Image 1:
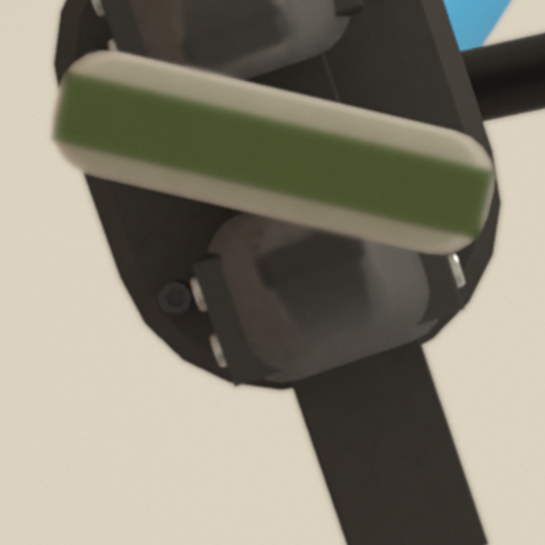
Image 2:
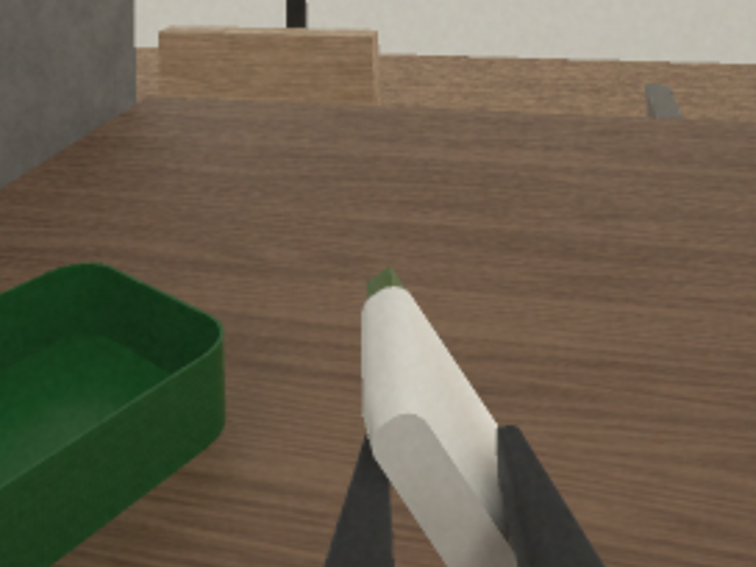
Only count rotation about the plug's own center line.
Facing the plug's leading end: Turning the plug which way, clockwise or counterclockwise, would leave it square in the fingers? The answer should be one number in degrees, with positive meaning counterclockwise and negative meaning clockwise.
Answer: 32
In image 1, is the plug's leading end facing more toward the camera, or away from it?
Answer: toward
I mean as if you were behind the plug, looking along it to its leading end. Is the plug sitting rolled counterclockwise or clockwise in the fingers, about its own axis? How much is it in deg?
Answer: counterclockwise, 32 degrees
